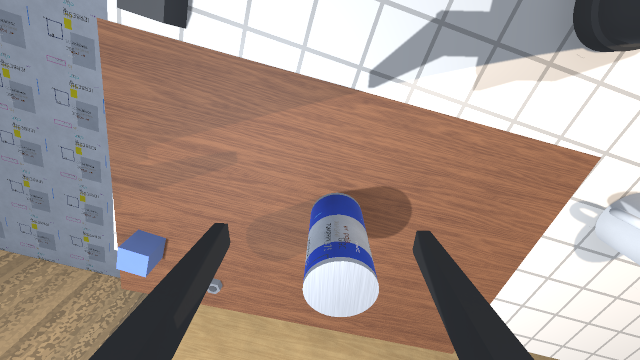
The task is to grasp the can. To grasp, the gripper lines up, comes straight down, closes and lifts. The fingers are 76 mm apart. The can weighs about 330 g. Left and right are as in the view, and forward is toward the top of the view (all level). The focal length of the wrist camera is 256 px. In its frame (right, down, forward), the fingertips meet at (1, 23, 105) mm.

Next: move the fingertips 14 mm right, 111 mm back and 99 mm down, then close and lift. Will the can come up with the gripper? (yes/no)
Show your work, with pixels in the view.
Open fingertips: (297, 267) and (378, 270)
Their height above the table: 100 mm
Way in: clear.
The fingers overlap it by 22 mm from their tips.
Width at the pads: 65 mm
Once gripped, the pads press on it head-on.
Weight: about 330 g
Center of mass: (337, 245), 3 mm horizontally from the middle of where it's gripped
The pads can hold that.
Answer: yes

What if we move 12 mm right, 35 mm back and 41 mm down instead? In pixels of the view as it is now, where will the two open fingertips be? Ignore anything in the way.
(280, 240) and (405, 244)

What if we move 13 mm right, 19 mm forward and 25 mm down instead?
(269, 168) and (432, 174)

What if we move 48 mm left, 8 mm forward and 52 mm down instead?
(176, 167) and (305, 171)

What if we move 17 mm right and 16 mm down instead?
(277, 213) and (441, 219)

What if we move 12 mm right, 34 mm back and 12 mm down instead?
(270, 274) and (420, 280)

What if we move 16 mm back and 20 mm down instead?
(247, 236) and (397, 241)

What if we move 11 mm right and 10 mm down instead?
(261, 219) and (432, 226)

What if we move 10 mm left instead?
(204, 232) and (388, 239)
